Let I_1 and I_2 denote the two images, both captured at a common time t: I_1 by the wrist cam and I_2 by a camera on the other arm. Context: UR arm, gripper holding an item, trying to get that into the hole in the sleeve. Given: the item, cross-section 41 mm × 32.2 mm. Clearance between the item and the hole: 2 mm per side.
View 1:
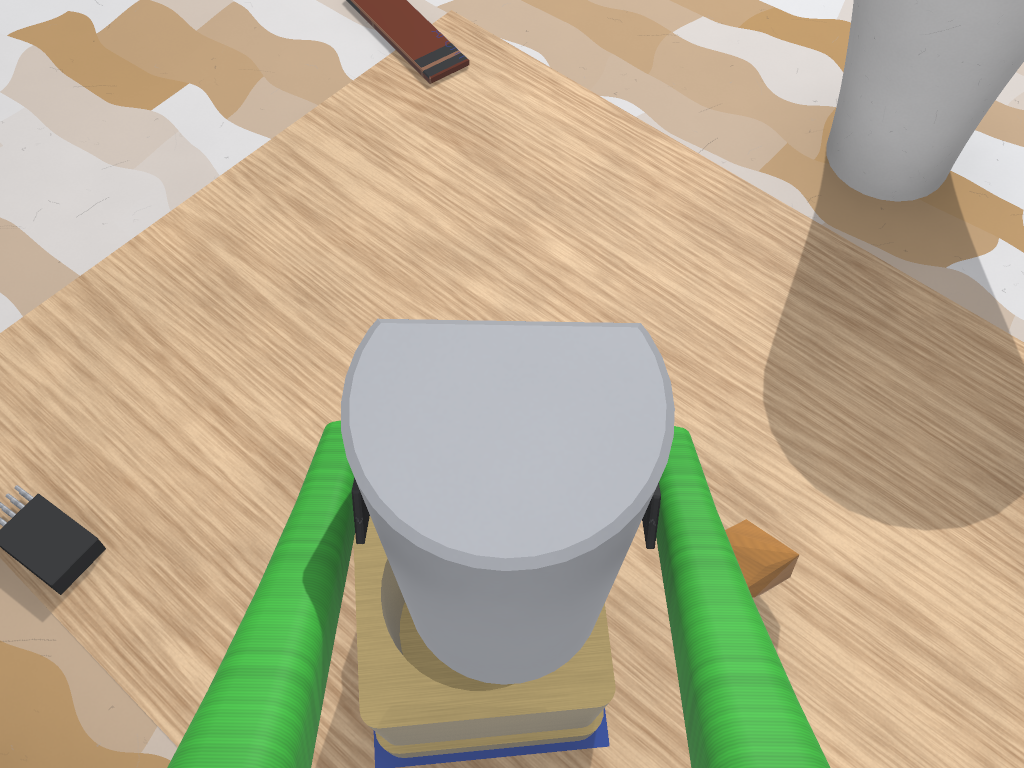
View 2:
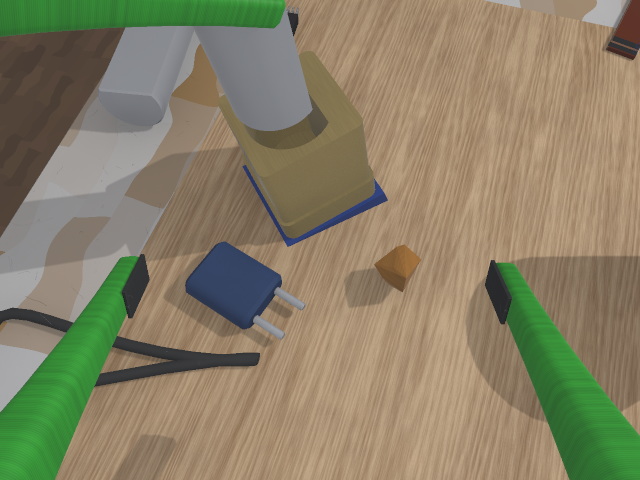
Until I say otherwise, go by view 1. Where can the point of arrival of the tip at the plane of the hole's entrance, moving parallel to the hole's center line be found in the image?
[504, 603]
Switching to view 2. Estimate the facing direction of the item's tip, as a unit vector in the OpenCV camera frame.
[0.15, 0.40, 0.90]
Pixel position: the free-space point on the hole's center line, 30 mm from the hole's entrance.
[273, 68]
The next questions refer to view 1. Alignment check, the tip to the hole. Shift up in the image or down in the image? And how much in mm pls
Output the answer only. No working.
3.3 mm up
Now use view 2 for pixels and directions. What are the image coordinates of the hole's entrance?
[287, 110]
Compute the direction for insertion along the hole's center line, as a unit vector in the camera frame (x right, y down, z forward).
[0.15, 0.40, 0.91]
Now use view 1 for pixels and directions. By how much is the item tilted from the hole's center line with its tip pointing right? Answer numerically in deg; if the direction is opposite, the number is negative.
0
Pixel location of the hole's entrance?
[479, 589]
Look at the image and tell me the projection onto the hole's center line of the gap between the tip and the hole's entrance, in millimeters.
20.4
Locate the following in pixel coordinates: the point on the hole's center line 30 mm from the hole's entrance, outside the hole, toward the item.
[476, 557]
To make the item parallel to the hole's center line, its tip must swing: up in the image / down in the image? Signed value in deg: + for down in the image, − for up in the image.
0
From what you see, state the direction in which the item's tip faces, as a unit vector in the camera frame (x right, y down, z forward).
[-0.01, 0.40, 0.92]
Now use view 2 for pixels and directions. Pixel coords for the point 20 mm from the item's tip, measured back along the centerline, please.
[264, 63]
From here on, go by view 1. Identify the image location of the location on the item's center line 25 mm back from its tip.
[505, 554]
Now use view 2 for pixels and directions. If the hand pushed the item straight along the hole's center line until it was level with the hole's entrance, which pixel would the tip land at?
[285, 121]
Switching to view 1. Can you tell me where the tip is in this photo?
[504, 584]
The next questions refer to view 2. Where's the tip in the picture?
[275, 94]
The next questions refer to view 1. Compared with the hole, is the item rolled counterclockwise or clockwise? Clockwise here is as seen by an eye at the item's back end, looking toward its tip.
Clockwise
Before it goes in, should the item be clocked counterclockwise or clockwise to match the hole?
counterclockwise
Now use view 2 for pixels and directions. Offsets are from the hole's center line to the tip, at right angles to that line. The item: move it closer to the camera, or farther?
Farther
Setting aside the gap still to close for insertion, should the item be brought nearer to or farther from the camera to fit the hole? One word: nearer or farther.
farther
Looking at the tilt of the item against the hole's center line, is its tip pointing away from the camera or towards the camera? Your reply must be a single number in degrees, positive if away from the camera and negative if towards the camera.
0
